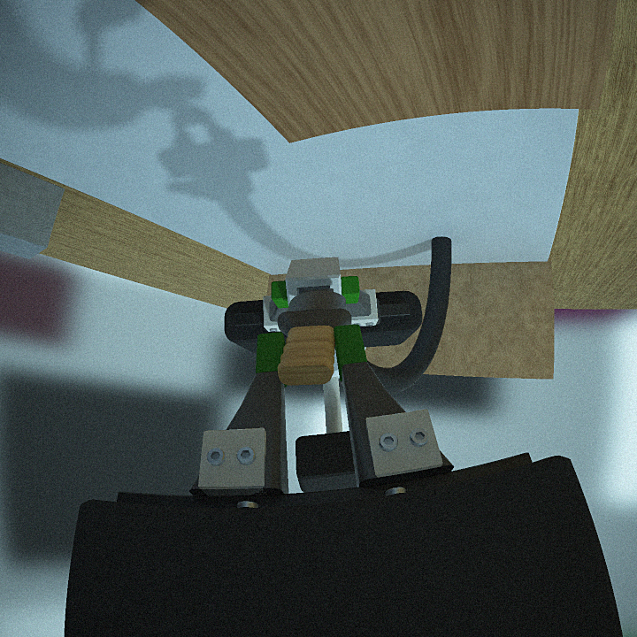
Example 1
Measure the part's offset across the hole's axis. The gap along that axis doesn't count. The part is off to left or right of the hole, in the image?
Right

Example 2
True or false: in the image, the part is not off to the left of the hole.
True

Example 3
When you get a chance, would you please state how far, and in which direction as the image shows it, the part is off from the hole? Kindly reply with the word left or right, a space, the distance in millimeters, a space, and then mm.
right 2.5 mm

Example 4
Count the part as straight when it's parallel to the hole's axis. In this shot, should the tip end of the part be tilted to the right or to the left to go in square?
It should be tilted to the left.

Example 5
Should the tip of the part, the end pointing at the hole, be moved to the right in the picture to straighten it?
No

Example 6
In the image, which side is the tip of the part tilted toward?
Right
